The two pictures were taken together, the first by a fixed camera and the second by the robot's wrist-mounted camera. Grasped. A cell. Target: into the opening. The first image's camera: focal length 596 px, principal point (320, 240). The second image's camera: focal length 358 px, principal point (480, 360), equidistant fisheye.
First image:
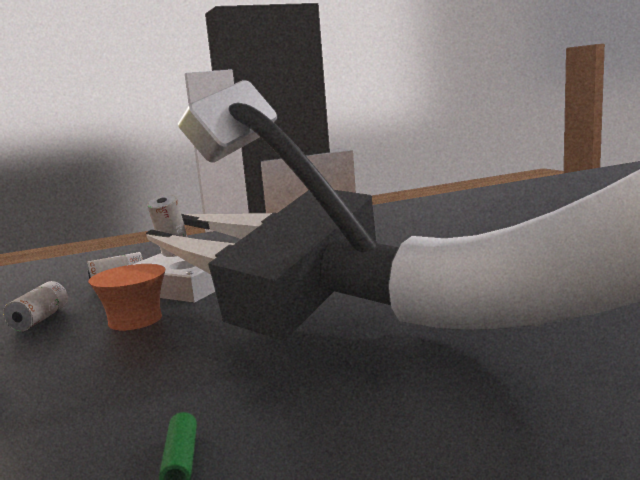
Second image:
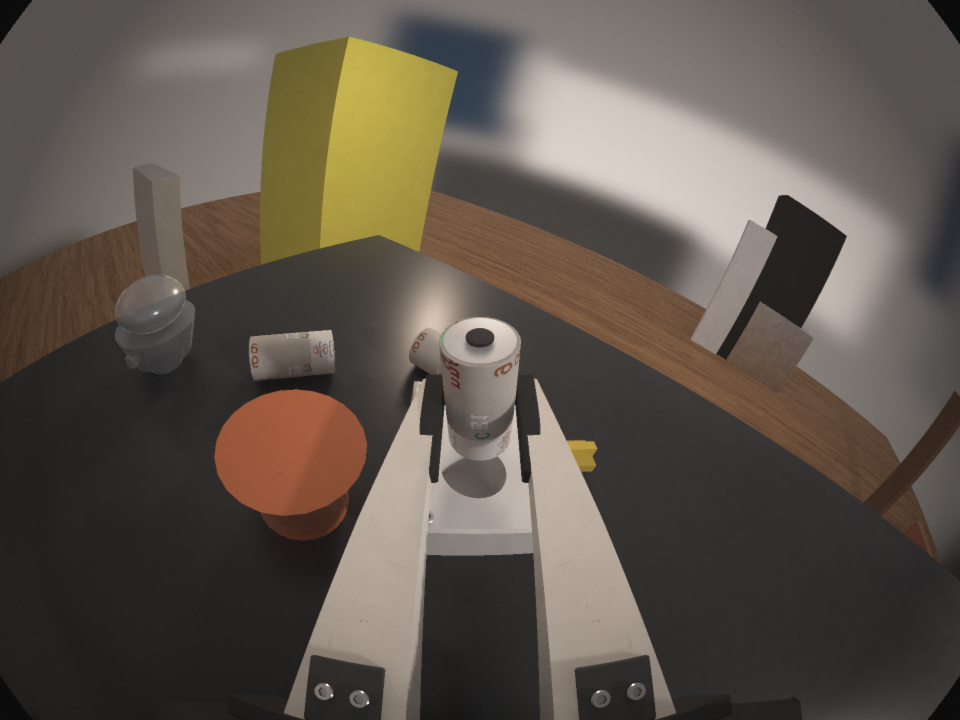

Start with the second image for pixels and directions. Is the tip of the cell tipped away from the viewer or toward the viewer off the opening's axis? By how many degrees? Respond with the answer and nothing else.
9 degrees away
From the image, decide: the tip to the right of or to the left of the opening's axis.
left
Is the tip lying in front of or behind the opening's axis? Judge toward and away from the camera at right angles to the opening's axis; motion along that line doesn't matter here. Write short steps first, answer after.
The second image: tip at (480, 434), opening at (474, 469)
The first image: tip at (176, 250), opening at (184, 264)
Let g be the gap along the axis, d the offset away from the second image's camera, and s the offset to the right in the second image
s ≈ -2.8 mm
In the second image it looks 14.5 mm out along the axis: 0.62 g + 0.78 d + 0.01 s = 14.5
In the first image it looks 14.4 mm out along the axis: 0.96 g + 0.24 d + 0.11 s = 14.4
Solving: g = 13.3 mm, d = 8.0 mm
So: behind
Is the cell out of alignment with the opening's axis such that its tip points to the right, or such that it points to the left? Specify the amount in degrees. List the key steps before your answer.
Tip at (480, 434)
50 mm back along its center line: (480, 339)
If it were straight, that would be at (514, 334)
The difference has a component of 30.4 px to the left
At about 3.09 px/mm, that's 30.4 / 3.09 = 9.8 mm
Its top leans asin(9.8 / 50) = 11° that way, so its tip points to the right
So: 11 degrees right
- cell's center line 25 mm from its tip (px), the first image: (169, 226)
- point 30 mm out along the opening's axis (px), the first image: (180, 232)
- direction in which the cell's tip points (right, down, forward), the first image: [0.13, 0.87, 0.47]
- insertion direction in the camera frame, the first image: [0.08, 0.97, 0.25]
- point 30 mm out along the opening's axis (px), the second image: (492, 422)
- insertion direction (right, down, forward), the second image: [-0.23, 0.79, 0.57]
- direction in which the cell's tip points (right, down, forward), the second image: [0.00, 0.75, 0.66]
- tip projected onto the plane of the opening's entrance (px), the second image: (473, 454)
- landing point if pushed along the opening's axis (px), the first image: (178, 263)
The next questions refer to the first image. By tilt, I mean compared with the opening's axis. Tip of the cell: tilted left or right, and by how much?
Right by 7°
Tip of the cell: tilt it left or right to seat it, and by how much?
Left by 7°
